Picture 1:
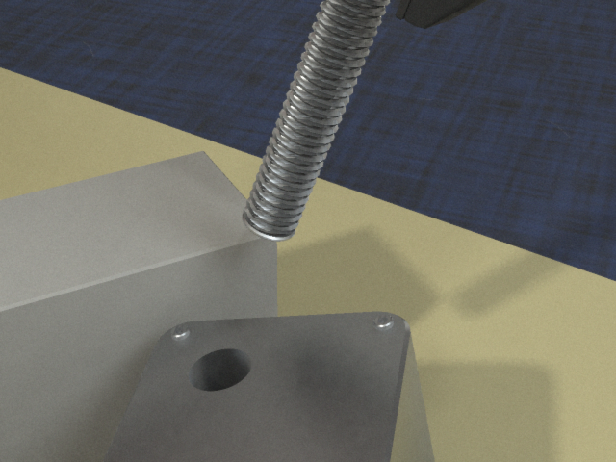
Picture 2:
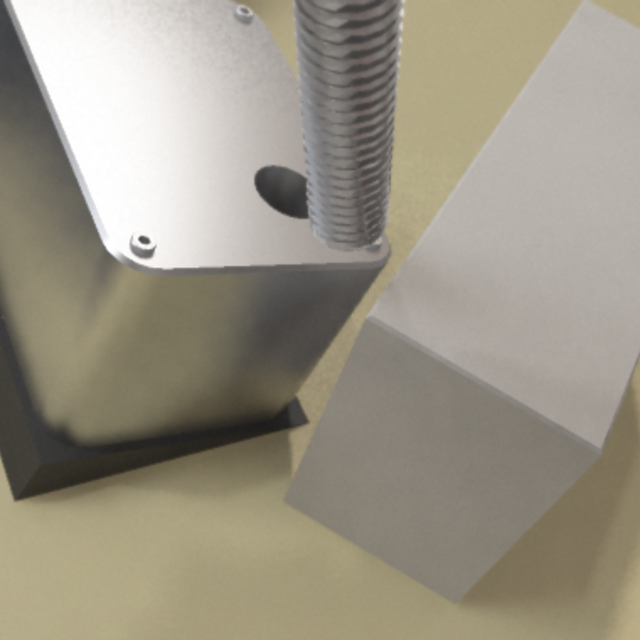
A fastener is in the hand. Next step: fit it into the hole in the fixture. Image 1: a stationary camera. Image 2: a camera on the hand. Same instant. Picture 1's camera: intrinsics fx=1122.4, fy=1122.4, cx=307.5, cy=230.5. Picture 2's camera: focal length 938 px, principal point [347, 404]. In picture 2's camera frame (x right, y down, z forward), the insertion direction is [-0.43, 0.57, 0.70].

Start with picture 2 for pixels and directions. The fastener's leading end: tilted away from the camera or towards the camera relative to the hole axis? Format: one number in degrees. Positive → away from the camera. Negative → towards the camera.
25
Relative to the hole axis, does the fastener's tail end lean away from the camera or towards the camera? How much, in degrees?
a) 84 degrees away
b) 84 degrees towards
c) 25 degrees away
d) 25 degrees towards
d
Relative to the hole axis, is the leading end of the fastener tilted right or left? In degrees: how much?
Right, 18 degrees
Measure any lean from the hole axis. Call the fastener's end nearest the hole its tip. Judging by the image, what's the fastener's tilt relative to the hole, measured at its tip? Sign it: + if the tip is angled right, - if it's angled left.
18°
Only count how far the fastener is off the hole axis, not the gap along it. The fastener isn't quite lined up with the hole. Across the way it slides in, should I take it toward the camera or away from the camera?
away
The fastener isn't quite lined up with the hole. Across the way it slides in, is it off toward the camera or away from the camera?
toward
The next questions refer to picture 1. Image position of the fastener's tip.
[267, 225]
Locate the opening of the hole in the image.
[220, 369]
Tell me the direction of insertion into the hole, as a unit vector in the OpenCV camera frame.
[0.19, 0.83, 0.52]
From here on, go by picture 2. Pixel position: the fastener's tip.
[348, 219]
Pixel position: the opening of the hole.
[288, 191]
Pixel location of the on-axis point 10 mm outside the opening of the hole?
[311, 149]
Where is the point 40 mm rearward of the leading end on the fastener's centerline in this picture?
[348, 14]
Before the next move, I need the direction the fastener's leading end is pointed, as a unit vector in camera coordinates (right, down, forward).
[0.00, 0.37, 0.93]
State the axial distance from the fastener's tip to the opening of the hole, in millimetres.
18.3 mm
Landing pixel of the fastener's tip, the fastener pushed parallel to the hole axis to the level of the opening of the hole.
[299, 298]
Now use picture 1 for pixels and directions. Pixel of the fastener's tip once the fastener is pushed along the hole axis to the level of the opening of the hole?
[285, 295]
